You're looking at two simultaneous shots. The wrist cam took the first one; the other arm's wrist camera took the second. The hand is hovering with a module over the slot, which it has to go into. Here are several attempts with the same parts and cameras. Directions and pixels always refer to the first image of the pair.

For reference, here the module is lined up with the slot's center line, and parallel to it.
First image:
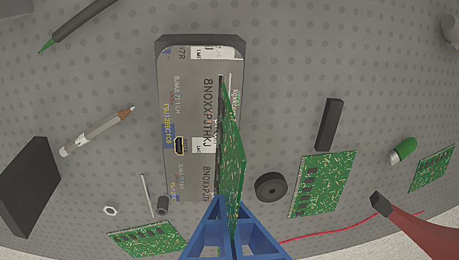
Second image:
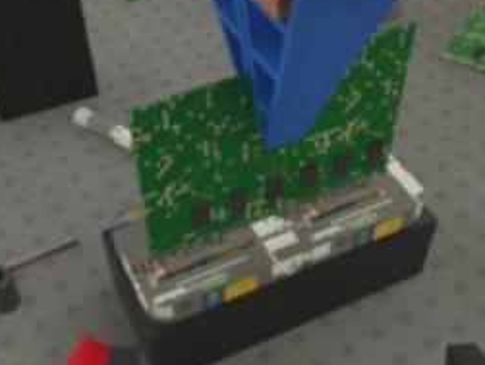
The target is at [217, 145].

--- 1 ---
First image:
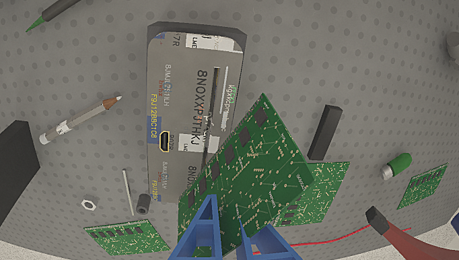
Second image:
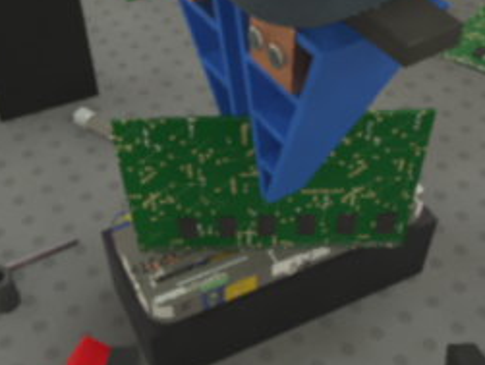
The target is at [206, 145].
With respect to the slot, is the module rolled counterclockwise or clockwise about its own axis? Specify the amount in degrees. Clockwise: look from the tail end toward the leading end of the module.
26° clockwise
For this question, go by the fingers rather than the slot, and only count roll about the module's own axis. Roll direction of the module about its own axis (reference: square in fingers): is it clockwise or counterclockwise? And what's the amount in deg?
31° clockwise
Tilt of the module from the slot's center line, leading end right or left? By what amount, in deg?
2° left
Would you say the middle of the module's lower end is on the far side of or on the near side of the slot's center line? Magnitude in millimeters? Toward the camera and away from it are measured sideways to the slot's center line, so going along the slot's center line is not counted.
6.2 mm to the far side
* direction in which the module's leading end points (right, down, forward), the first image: [-0.03, -0.56, 0.83]
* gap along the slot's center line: 1.3 mm

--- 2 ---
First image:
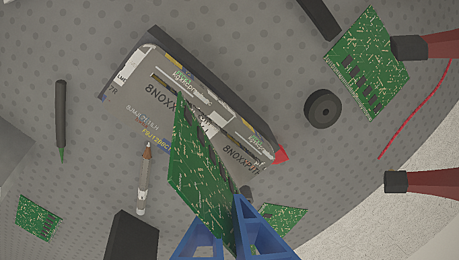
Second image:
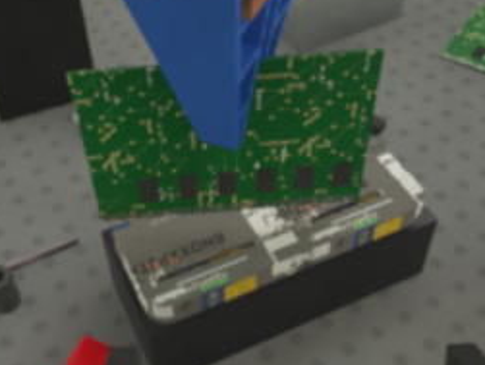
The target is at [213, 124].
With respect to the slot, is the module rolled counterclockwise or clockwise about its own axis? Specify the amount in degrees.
20° clockwise
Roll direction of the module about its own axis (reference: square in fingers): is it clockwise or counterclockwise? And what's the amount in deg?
27° counterclockwise
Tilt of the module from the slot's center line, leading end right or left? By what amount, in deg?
0°
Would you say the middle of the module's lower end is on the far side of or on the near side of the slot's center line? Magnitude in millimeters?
16.7 mm to the far side
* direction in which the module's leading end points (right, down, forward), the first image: [-0.03, -0.54, 0.84]
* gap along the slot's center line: 9.4 mm

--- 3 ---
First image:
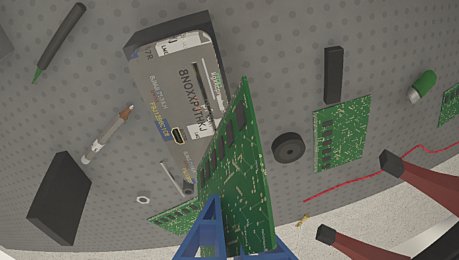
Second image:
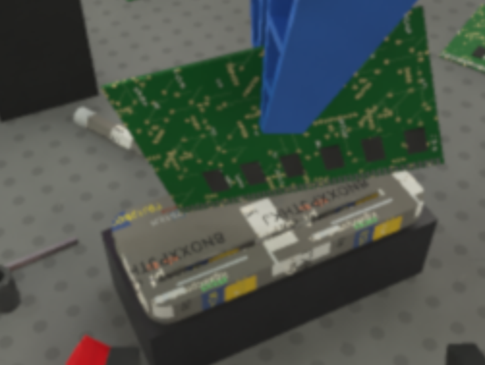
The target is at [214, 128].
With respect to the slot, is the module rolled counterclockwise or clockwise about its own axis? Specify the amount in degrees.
27° clockwise
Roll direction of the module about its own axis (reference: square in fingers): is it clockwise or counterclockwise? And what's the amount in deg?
12° clockwise
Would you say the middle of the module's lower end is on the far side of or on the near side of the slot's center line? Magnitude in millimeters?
12.1 mm to the near side
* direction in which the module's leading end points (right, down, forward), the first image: [-0.04, -0.85, 0.52]
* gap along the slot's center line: 21.2 mm
